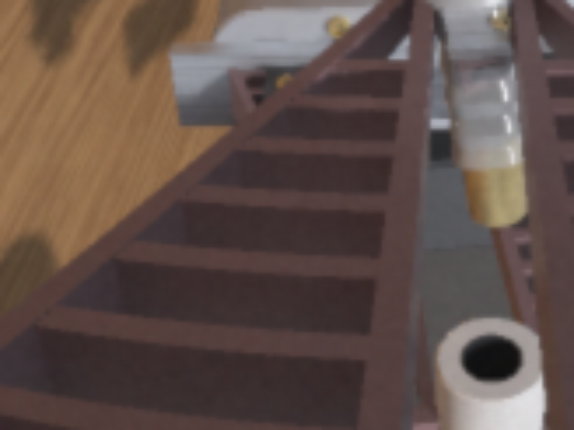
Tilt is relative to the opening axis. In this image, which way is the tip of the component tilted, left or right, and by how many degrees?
Right, 6.8 degrees

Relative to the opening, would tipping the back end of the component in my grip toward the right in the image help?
Yes

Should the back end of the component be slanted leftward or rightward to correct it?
It should be slanted rightward.

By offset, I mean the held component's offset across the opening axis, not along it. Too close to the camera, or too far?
Too far.

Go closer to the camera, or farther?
Closer.

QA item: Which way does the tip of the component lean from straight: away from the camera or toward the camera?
The tip leans 7.1° toward the camera.
